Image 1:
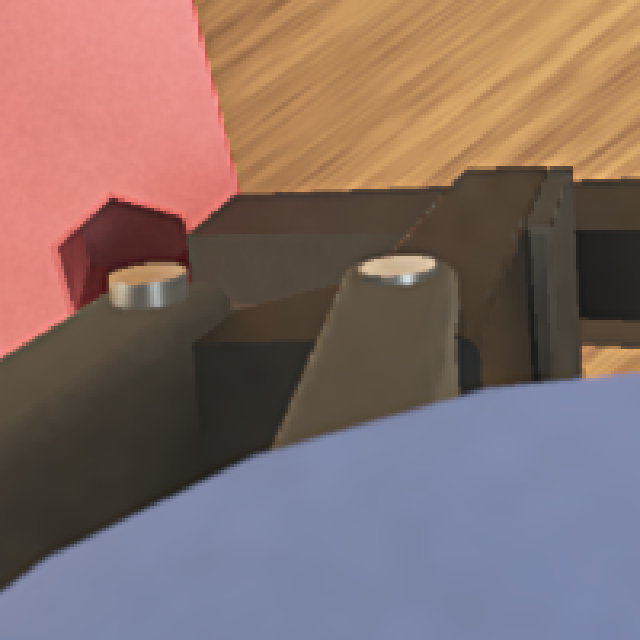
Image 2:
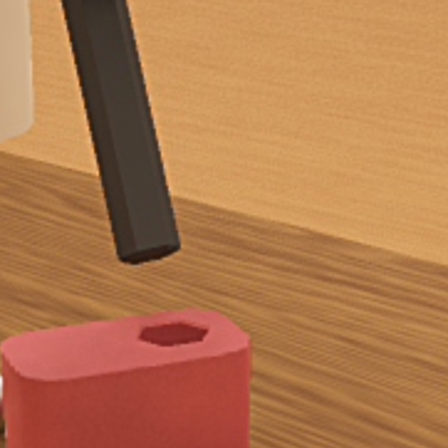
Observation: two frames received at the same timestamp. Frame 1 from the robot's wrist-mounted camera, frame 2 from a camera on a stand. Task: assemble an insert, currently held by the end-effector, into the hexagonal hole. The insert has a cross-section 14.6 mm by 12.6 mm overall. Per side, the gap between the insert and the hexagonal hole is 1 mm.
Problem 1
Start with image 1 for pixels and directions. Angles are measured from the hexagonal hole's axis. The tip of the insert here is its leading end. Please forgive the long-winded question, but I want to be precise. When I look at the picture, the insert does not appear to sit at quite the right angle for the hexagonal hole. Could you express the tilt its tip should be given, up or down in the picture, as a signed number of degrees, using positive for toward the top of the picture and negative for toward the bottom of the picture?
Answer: +8°
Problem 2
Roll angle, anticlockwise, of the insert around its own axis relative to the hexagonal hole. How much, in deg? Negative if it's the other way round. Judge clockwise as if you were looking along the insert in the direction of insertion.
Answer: -9
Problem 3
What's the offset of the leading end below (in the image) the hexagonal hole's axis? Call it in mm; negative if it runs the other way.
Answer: -2.9
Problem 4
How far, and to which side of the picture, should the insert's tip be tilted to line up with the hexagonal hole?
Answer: 28° to the right
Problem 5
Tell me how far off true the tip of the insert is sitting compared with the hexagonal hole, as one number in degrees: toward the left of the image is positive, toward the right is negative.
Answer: 28°
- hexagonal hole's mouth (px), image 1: [129, 267]
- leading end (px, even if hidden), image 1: [237, 259]
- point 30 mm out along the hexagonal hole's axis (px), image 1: [120, 322]
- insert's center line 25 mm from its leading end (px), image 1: [361, 261]
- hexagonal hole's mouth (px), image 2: [172, 332]
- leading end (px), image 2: [150, 257]
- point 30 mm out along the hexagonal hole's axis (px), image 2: [169, 198]
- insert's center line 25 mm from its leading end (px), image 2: [126, 148]
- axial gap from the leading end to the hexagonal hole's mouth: 13.7 mm
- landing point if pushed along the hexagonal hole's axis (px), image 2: [152, 315]
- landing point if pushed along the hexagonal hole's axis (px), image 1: [234, 238]
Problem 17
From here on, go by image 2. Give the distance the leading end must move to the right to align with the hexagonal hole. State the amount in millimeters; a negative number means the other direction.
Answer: 4.5
